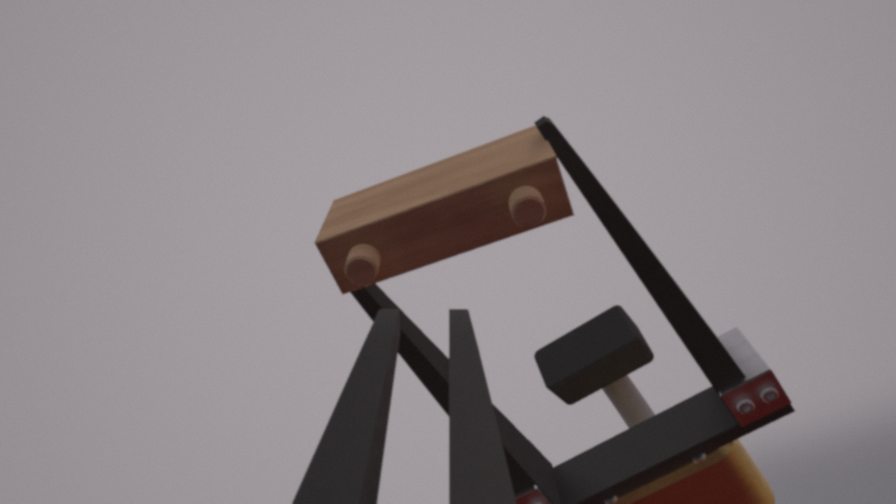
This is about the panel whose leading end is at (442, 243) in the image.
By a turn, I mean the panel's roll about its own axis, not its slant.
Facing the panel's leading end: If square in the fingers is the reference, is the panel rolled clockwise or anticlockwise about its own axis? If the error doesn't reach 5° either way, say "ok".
Clockwise
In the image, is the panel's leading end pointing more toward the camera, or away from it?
Toward
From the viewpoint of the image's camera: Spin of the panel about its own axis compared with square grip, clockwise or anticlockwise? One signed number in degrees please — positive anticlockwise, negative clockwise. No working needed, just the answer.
-16
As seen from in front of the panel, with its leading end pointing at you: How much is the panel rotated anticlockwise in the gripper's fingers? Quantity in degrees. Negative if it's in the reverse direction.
-16
